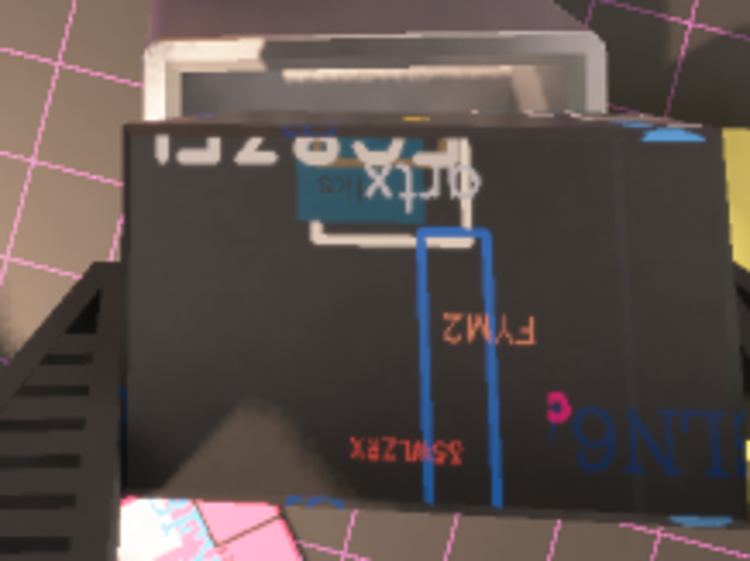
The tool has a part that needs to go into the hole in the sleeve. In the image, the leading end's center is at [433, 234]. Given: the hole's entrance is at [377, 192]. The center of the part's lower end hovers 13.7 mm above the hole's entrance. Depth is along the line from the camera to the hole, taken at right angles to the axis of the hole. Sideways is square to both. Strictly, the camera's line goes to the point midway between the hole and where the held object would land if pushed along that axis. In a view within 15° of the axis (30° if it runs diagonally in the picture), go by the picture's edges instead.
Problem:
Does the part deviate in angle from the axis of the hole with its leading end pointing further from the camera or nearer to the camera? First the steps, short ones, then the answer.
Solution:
Leading end at [433, 234]
50 mm back along its center line: [422, 293]
If it were straight, that would be at [530, 439]
The difference has a component of 165.5 px nearer to the camera
At about 11.7 px/mm, that's 165.5 / 11.7 = 14.1 mm
Its tail end leans asin(14.1 / 50) = 16° that way, so its leading end points further from the camera
Answer: further

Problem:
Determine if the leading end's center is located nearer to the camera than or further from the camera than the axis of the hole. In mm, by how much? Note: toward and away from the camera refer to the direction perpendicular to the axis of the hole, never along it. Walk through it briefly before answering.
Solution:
Leading end at [433, 234], hole at [377, 192]
Gap along the axis ≈ 13.7 mm
Pushed straight in, it lands at [416, 197]
Its miss has a component of 20.1 px further from the camera
Scale that way ≈ 7.73 px/mm
Offset = 20.1 / 7.73 = 2.6 mm
Answer: further, 2.6 mm

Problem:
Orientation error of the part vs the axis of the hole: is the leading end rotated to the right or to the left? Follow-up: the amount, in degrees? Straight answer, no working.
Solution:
right, 4°
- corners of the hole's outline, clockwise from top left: [180, 75], [570, 68], [574, 308], [184, 316]
